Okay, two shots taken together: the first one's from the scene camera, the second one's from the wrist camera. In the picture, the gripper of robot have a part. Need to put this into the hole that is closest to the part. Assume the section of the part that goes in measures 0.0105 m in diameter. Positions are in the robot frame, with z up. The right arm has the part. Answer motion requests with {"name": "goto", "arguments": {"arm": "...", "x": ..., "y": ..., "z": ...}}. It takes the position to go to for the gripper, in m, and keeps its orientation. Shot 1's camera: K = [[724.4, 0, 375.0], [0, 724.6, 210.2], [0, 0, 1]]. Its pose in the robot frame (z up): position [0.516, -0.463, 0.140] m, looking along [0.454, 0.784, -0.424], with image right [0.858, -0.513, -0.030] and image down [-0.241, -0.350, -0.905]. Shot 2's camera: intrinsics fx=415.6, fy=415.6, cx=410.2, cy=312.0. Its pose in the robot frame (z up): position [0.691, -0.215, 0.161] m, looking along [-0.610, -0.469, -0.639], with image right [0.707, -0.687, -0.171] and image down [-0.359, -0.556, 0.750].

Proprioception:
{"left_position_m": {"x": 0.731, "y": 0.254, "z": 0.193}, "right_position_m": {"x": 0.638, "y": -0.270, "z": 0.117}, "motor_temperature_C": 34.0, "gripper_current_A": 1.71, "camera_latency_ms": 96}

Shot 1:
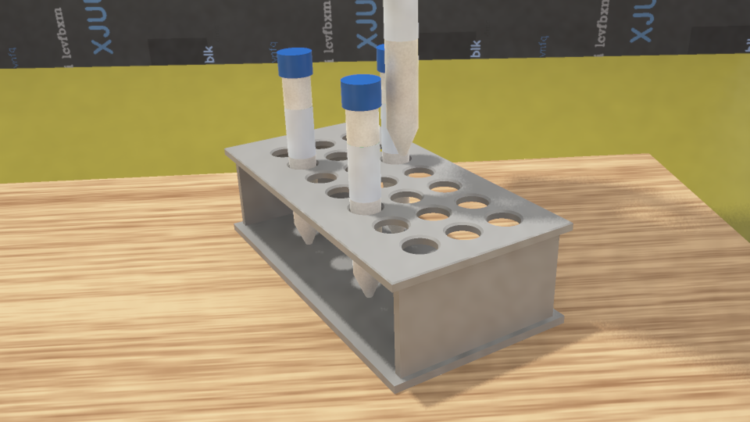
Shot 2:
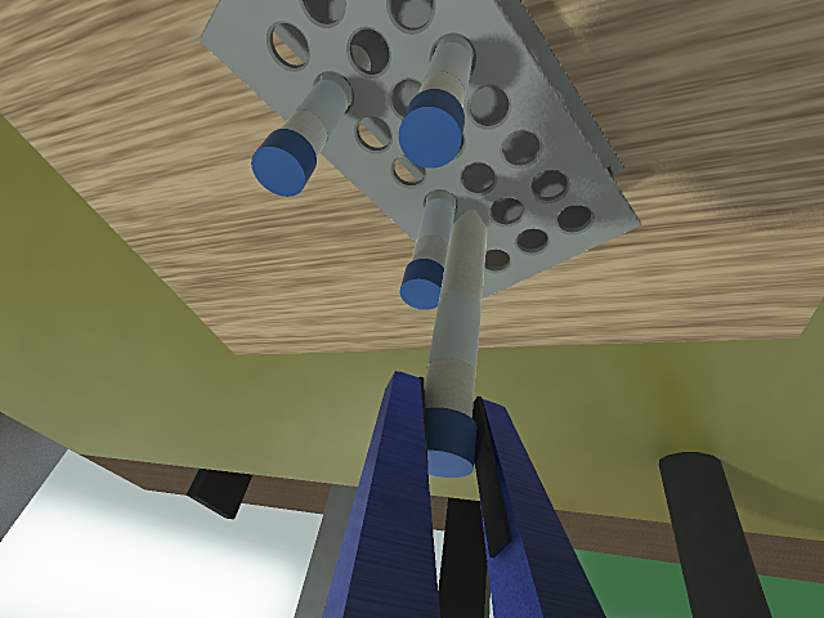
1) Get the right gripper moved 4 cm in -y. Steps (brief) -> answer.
Now at {"x": 0.638, "y": -0.270, "z": 0.117}
Move by {"x": 0.000, "y": -0.040, "z": 0.000}
x: 0.638 + 0.000 = 0.638
y: -0.270 - 0.040 = -0.310
z: 0.117 + 0.000 = 0.117
Final answer: {"name": "goto", "arguments": {"arm": "right", "x": 0.638, "y": -0.310, "z": 0.117}}
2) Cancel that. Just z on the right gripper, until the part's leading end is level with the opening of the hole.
{"name": "goto", "arguments": {"arm": "right", "x": 0.638, "y": -0.270, "z": 0.101}}
